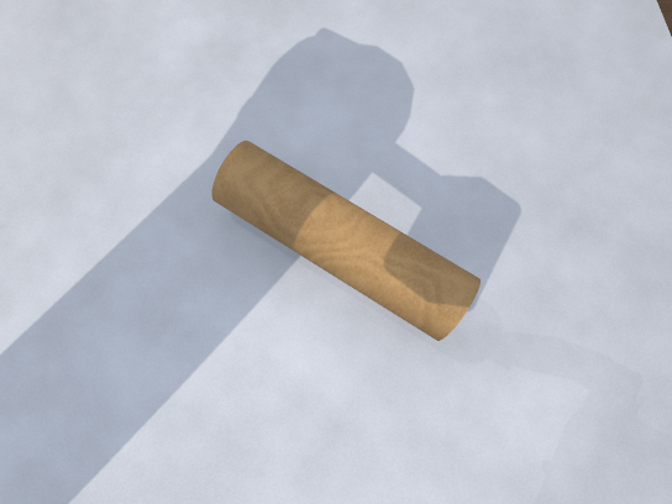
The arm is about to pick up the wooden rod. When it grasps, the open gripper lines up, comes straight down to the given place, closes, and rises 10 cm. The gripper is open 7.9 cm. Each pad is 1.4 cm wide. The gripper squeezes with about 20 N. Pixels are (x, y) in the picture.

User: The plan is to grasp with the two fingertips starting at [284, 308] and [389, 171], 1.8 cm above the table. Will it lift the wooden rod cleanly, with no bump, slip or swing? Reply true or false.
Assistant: true
